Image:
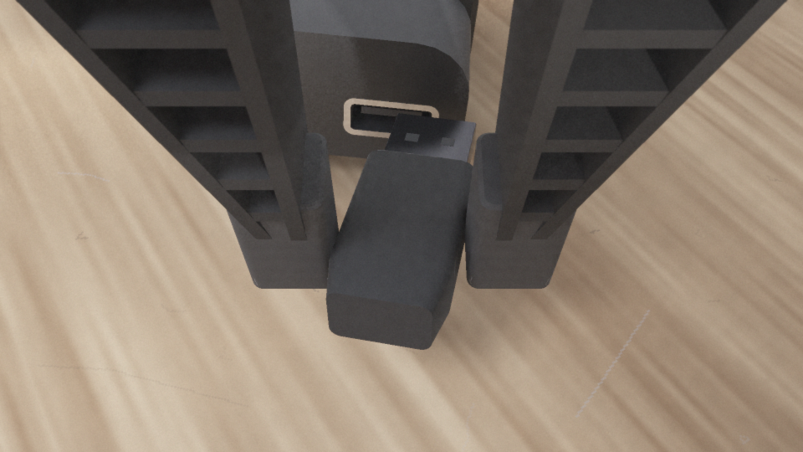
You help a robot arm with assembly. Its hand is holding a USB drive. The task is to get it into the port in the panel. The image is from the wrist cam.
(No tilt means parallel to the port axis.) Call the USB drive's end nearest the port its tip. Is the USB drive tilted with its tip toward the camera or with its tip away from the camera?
It's tilted 3° with its tip away from the camera.

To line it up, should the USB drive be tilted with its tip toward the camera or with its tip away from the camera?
Tilt it 3° with its tip toward the camera.

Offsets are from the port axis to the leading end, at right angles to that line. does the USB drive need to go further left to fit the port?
yes

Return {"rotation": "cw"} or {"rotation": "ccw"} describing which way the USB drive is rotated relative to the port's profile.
{"rotation": "ccw"}

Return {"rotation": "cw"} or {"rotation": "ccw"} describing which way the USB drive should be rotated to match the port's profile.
{"rotation": "cw"}

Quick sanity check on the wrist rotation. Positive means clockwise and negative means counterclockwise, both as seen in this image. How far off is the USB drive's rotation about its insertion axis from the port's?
-4°

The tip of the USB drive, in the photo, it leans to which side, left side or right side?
right

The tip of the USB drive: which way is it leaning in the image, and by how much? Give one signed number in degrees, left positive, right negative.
-8°

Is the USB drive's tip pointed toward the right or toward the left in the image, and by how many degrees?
Toward the right, 8°

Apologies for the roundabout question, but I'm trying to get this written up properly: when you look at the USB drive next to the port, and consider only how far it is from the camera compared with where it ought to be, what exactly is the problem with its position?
It's too close to the camera
